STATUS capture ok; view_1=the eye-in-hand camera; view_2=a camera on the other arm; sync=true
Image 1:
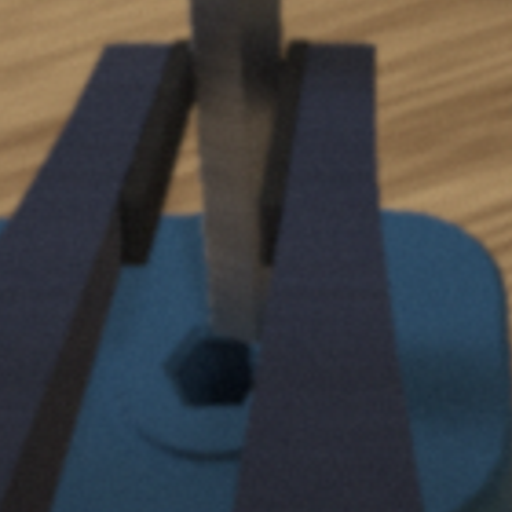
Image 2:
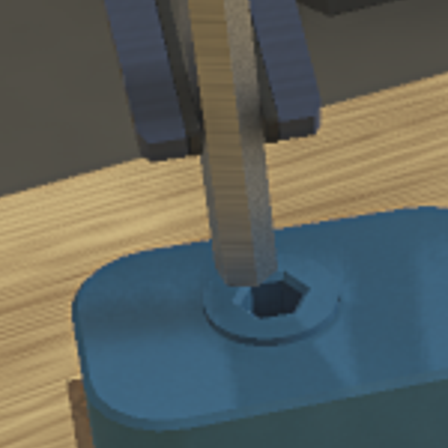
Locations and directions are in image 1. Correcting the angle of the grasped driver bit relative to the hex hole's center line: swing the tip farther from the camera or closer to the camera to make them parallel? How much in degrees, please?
2° farther

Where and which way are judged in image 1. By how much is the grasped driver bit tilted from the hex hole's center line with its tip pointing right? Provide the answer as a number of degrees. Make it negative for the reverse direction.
-2

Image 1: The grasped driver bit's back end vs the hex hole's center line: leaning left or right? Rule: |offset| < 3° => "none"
none

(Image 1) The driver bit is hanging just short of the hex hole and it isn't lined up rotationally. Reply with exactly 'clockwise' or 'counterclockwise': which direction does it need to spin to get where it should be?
counterclockwise
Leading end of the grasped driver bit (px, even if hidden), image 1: (251, 313)
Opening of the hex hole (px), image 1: (220, 364)
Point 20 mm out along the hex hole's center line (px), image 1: (197, 167)
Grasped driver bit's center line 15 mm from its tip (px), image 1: (242, 156)
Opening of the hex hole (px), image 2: (271, 294)
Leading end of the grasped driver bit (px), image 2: (246, 271)
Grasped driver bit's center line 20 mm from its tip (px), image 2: (228, 125)
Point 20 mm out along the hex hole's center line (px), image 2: (259, 148)
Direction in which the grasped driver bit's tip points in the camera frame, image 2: [-0.04, 0.77, 0.64]
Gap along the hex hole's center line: 4.6 mm
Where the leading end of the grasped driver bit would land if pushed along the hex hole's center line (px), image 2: (249, 302)
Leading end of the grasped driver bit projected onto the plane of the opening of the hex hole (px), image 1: (255, 355)
